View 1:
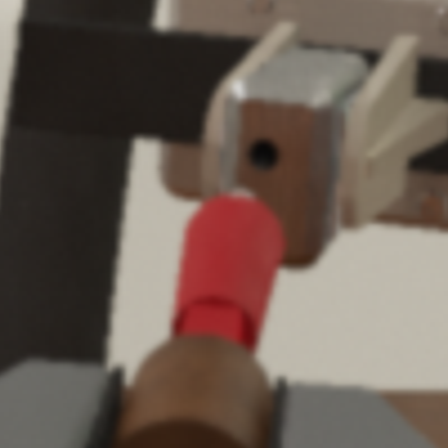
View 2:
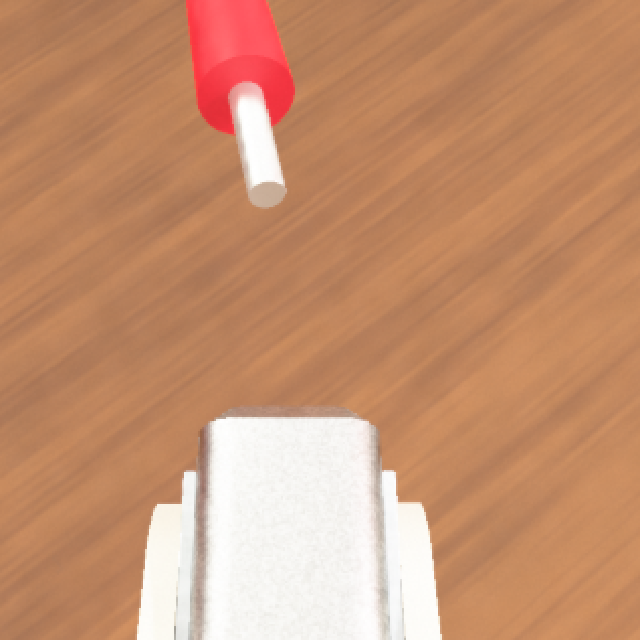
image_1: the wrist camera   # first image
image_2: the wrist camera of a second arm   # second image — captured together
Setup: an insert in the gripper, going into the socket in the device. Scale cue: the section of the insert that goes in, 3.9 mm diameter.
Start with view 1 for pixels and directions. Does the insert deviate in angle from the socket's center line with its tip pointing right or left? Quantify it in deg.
10° left
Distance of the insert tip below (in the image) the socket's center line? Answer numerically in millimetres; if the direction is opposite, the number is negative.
+0.4
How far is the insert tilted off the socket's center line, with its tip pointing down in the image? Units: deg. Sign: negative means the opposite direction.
-3
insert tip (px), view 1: (240, 206)
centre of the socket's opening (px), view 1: (263, 155)
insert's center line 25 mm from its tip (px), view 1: (227, 271)
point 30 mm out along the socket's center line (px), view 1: (211, 202)
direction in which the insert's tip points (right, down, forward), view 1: [-0.03, -0.29, 0.96]
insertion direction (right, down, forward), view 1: [0.13, -0.24, 0.96]
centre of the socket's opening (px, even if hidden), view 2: (303, 449)
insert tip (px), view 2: (267, 194)
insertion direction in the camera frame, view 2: [0.01, 0.88, -0.47]
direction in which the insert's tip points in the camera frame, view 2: [0.18, 0.85, -0.49]
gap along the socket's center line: 29.9 mm
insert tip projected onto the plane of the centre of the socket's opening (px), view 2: (264, 449)
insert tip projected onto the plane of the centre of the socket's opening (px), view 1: (289, 158)
